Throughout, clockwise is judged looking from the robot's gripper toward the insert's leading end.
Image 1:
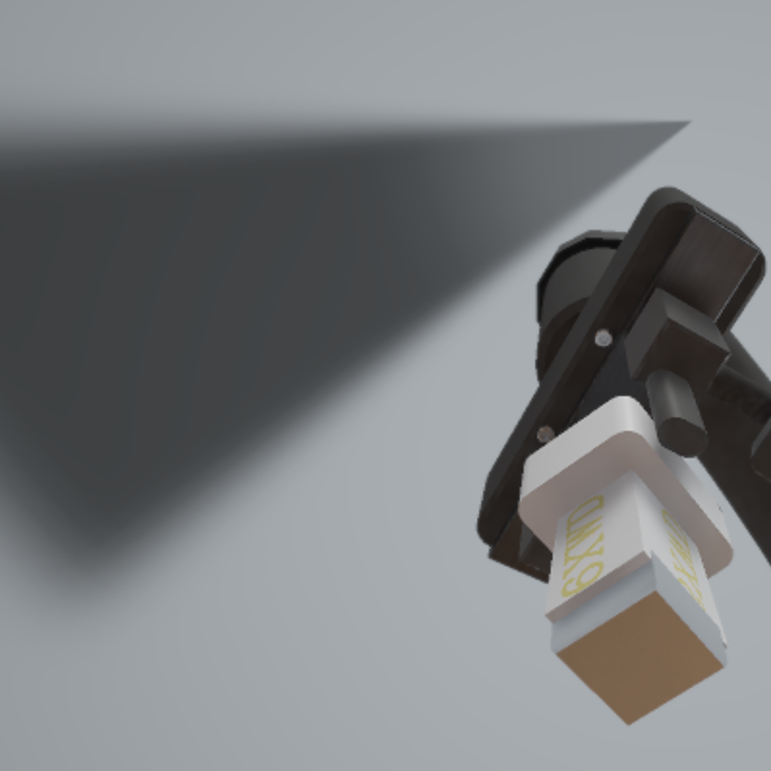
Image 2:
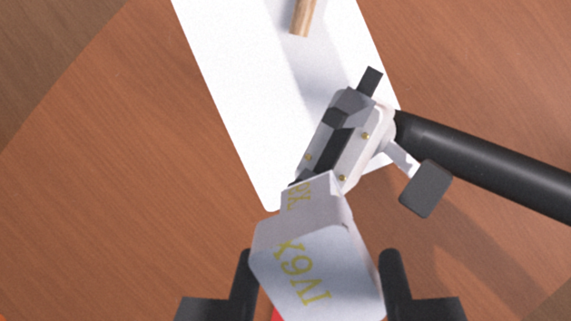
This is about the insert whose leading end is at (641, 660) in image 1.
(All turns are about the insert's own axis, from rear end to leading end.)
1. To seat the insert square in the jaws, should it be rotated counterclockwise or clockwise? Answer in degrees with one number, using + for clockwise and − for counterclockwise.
+23.4
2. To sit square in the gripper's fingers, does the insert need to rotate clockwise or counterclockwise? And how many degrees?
23.4° clockwise
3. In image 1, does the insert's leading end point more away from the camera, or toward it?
toward
